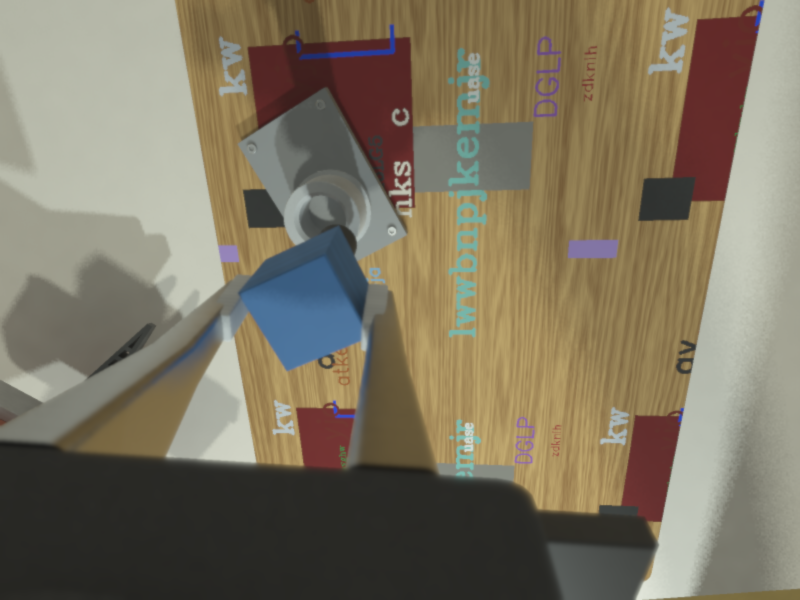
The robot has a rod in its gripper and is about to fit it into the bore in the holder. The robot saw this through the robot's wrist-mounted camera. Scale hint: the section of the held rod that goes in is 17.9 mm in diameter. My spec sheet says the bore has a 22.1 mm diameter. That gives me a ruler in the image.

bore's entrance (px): (321, 220)
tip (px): (337, 244)
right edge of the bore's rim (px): (345, 221)
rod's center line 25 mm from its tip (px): (329, 261)
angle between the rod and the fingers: 3°
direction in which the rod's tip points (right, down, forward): [0.03, -0.39, 0.92]
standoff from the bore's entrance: 9.6 mm
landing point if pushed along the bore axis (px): (341, 238)
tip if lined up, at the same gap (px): (316, 225)
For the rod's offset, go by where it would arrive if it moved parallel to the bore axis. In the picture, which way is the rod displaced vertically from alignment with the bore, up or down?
Down
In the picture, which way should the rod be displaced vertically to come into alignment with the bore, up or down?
Up
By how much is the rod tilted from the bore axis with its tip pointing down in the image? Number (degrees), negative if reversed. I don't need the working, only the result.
-1
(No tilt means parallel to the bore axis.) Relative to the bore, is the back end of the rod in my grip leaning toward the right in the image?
Yes
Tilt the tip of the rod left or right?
Right
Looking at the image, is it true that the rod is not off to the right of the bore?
No
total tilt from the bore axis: 5°
